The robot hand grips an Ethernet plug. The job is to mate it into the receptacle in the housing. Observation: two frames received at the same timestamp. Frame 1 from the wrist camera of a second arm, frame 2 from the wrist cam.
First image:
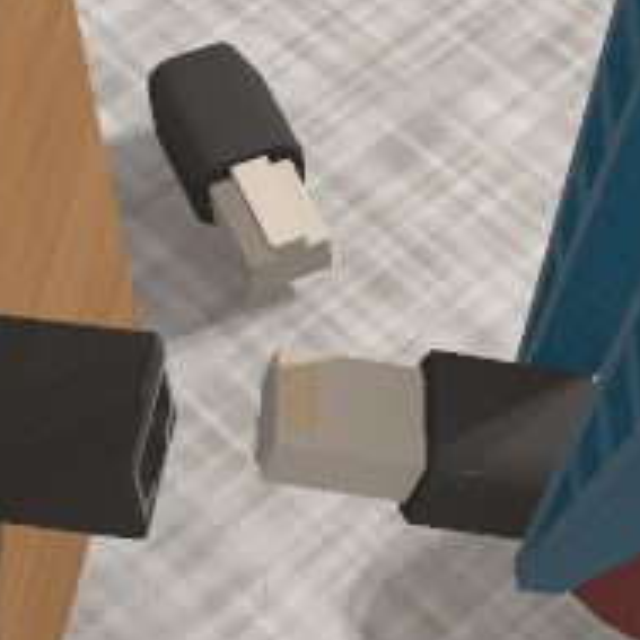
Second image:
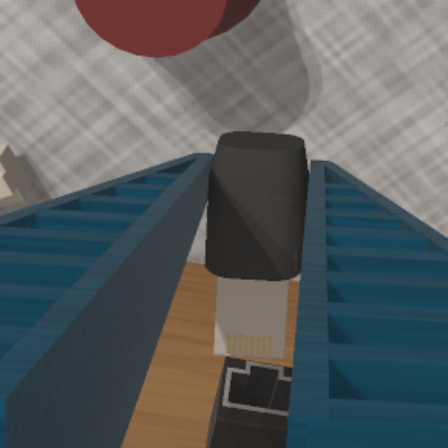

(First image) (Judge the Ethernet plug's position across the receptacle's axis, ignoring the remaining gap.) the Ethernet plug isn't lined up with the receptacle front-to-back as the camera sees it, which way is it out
back, away from the camera

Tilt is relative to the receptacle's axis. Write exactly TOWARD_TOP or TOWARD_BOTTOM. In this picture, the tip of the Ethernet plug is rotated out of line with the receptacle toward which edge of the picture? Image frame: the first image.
TOWARD_TOP

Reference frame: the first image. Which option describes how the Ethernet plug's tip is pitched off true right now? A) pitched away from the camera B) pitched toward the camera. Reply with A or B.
B

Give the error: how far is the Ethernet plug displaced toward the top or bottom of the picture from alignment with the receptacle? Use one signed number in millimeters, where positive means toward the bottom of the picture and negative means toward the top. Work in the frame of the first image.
-3.8 mm

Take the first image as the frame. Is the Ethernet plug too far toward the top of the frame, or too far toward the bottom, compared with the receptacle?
Too far toward the top

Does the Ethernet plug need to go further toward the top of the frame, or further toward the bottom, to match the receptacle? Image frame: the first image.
Further toward the bottom
